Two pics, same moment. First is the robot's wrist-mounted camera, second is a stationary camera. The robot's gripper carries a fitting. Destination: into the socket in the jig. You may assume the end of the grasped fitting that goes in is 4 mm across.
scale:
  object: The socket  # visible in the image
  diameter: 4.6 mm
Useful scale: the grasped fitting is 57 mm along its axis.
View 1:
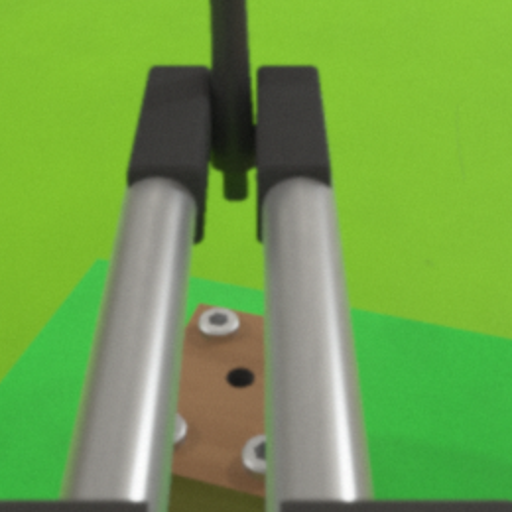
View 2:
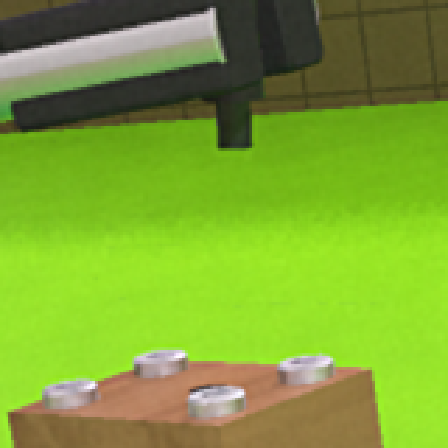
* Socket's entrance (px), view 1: (240, 377)
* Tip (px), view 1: (236, 196)
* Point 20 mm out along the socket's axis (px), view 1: (239, 268)
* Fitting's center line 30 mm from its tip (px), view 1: (228, 7)
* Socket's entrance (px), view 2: (207, 389)
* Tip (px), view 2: (235, 148)
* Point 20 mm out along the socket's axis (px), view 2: (182, 219)
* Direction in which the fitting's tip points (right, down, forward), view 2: [0.03, 0.95, 0.33]
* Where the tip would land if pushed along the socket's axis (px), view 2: (269, 385)
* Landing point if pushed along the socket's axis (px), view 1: (237, 343)

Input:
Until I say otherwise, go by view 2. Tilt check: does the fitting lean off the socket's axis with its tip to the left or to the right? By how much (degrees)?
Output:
Left, 5.8°

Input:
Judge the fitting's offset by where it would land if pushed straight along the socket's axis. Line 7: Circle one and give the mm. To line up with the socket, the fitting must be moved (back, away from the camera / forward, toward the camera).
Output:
Back, away from the camera, 3.0 mm

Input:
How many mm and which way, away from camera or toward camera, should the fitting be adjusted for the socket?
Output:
3.0 mm away from the camera.
